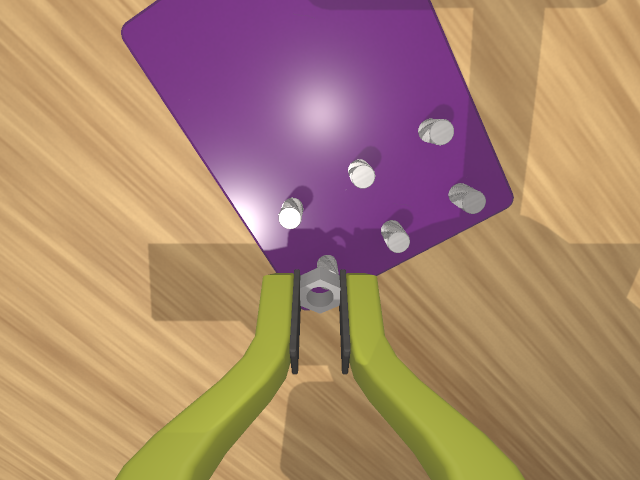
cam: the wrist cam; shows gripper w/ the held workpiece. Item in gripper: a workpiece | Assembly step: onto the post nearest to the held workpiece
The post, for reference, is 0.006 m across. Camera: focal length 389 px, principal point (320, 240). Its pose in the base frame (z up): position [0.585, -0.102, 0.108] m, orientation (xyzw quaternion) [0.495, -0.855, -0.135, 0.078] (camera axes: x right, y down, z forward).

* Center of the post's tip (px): (327, 279)
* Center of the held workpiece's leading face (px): (319, 283)
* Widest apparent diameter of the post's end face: 22 px
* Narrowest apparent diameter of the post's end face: 20 px
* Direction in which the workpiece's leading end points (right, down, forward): [-0.01, -0.56, 0.83]
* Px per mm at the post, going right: 3.8
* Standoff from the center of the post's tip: 4.2 mm
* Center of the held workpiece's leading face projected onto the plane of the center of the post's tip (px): (319, 276)
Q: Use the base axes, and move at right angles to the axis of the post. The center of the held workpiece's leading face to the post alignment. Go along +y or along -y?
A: -y
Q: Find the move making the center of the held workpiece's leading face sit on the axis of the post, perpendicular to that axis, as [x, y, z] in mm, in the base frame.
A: [-1.8, -1.4, 0.0]
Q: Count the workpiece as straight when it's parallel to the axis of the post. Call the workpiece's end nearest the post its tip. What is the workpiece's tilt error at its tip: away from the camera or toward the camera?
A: The tip is off by 16° toward the camera.
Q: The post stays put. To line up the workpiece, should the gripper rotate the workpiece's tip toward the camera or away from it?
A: Rotate the tip 16° away from the camera.
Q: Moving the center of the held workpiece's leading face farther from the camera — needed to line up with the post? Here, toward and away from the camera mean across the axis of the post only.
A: Yes
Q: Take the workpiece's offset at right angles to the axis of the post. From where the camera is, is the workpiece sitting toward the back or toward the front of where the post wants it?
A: front
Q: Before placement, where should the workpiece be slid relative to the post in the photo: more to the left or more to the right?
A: It should be slid more to the right.
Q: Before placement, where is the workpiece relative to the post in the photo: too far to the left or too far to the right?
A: It's too far to the left.
